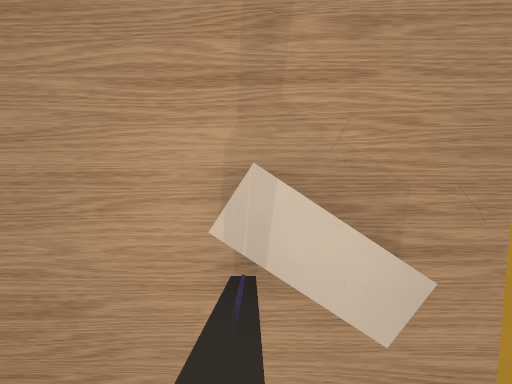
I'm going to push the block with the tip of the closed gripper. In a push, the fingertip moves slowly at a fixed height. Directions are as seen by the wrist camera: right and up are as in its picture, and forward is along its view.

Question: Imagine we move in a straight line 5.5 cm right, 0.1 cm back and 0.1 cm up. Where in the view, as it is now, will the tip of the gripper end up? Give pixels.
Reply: (339, 285)

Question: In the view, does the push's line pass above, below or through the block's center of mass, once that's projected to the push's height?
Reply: Below it

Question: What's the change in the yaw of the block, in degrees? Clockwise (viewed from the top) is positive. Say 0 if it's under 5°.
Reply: -17
